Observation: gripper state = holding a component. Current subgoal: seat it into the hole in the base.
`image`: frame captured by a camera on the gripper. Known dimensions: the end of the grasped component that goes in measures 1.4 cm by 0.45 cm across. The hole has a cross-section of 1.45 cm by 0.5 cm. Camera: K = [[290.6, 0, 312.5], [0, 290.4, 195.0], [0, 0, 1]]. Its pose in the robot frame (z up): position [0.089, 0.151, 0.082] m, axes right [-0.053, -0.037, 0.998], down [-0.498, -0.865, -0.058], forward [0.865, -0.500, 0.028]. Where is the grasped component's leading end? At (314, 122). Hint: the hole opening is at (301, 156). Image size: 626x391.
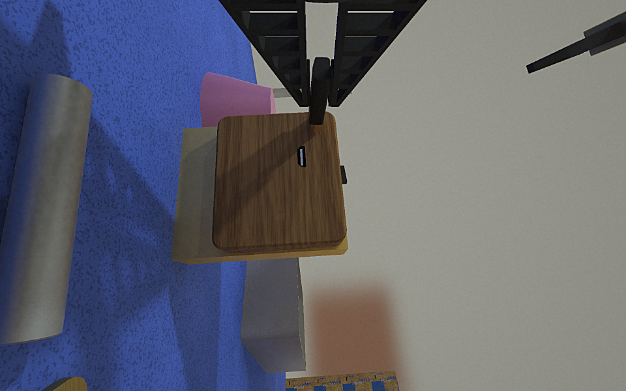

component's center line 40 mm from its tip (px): (321, 77)
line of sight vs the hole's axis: 27°
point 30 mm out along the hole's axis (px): (299, 130)
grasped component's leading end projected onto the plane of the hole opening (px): (314, 123)
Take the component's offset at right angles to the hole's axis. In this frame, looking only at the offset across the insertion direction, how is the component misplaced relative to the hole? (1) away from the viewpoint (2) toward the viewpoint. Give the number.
1
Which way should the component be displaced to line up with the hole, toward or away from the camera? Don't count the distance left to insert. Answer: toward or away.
toward
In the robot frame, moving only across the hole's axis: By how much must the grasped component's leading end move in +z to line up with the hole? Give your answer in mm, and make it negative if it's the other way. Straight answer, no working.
-9.7
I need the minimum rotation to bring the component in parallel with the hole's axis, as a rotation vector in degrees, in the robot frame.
[-3, -3, 1]
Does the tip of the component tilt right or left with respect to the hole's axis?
left
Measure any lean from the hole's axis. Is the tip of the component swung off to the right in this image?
No.
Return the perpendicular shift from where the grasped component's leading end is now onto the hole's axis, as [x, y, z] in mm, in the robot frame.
[-17.4, -15.0, -9.7]
